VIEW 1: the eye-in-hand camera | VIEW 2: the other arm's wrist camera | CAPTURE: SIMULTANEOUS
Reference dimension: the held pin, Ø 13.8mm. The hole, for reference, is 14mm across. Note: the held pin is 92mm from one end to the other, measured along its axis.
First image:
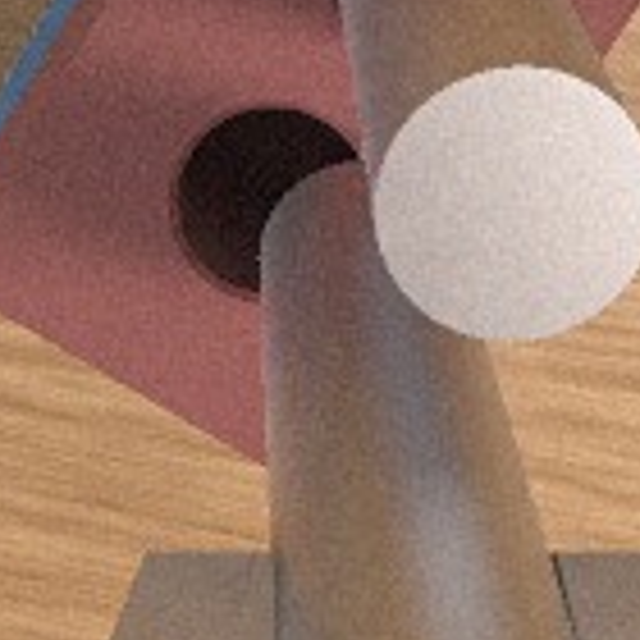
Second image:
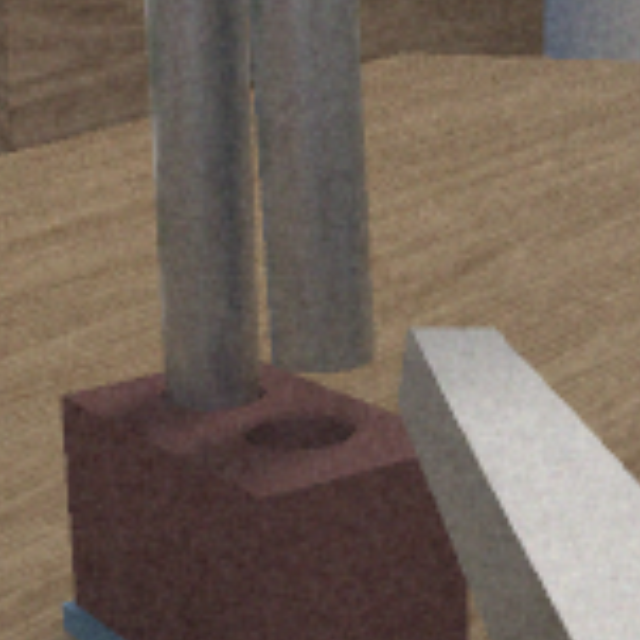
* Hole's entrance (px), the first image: (273, 204)
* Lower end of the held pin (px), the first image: (357, 259)
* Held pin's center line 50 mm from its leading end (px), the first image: (398, 505)
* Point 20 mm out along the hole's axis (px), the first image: (276, 288)
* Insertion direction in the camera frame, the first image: [0.00, -0.42, 0.91]
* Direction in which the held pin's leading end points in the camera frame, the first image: [0.00, -0.39, 0.92]
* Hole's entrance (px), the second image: (296, 430)
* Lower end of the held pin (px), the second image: (323, 358)
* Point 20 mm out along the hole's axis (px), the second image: (292, 286)
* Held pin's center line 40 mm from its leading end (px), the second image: (306, 60)
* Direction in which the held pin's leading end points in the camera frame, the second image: [0.11, 0.96, 0.27]
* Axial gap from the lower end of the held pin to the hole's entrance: 8.5 mm
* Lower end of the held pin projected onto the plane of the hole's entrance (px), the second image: (324, 418)
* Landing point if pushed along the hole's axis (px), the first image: (353, 225)
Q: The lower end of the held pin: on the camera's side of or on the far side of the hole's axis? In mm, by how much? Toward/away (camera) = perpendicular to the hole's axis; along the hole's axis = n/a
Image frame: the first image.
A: Far side, 2.1 mm
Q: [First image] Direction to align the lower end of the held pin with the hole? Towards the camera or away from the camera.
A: Towards
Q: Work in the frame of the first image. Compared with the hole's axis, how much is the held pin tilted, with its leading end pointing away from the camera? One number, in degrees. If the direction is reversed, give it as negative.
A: +2.0
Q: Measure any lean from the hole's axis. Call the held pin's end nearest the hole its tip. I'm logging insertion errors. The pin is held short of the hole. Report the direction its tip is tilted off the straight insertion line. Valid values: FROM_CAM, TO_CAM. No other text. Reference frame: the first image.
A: FROM_CAM
